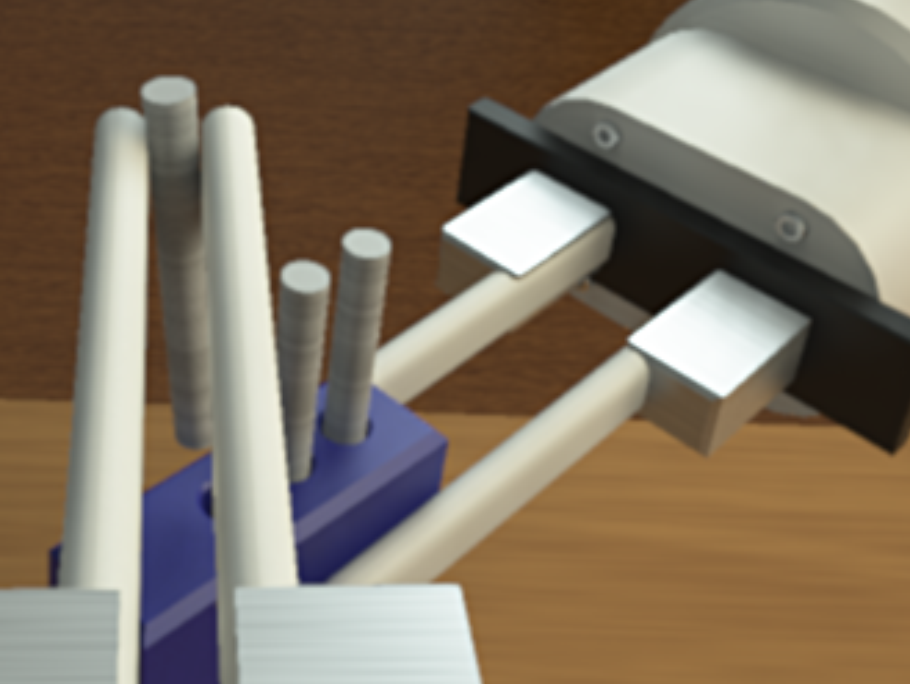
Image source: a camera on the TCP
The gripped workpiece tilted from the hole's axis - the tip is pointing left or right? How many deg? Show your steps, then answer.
Tip at x=197, y=433
30 mm back along its center line: x=180, y=232
If it were straight, that would be at x=208, y=235
The difference has a component of 28.7 px left
At about 8.87 px/mm, that's 28.7 / 8.87 = 3.2 mm
Its back end leans asin(3.2 / 30) = 6° that way, so its tip points right
So: 6 degrees right

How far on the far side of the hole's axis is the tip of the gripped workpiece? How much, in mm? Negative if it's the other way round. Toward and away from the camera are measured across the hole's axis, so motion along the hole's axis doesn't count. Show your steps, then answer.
Tip at x=197, y=433, hole at x=226, y=499
Gap along the axis ≈ 8.7 mm
Pushed straight in, it lands at x=194, y=484
Its miss has a component of 12.9 px away from the camera
Scale that way ≈ 6.04 px/mm
Offset = 12.9 / 6.04 = 2.1 mm
So: 2.1

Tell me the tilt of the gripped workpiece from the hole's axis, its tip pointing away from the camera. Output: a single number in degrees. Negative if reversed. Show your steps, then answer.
Tip at x=197, y=433
30 mm back along its center line: x=180, y=232
If it were straight, that would be at x=208, y=235
The difference has a component of 2.5 px away from the camera
At about 5.34 px/mm, that's 2.5 / 5.34 = 0.5 mm
Its back end leans asin(0.5 / 30) = 1° that way, so its tip points toward the camera
So: -1

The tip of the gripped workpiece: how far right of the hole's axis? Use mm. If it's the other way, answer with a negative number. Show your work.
Tip at x=197, y=433, hole at x=226, y=499
Gap along the axis ≈ 8.7 mm
Pushed straight in, it lands at x=194, y=484
Its miss has a component of 32.7 px left
Scale that way ≈ 8.02 px/mm
Offset = 32.7 / 8.02 = 4.1 mm
So: -4.1
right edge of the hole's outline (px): x=252, y=501
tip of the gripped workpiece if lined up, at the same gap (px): x=230, y=448
